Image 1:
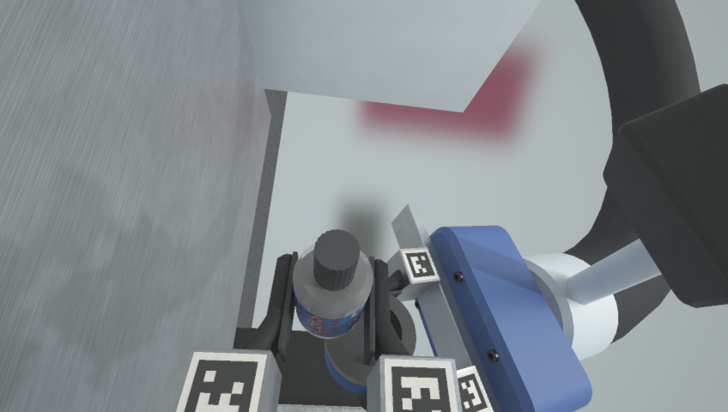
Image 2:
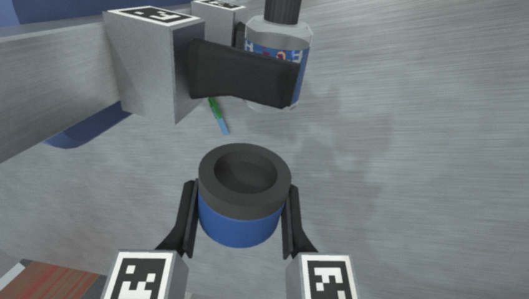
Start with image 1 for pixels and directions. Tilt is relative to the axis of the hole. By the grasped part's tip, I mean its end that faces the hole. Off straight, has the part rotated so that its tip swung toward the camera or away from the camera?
Away from the camera
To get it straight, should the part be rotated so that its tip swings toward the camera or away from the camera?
Toward the camera
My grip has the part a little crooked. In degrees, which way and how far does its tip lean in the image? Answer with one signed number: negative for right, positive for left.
2°
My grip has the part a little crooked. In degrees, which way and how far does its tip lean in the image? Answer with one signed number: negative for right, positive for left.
2°
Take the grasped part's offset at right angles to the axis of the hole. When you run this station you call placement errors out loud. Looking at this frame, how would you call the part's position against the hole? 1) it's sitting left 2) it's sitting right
1
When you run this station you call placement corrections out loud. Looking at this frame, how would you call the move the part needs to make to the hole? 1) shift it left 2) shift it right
2
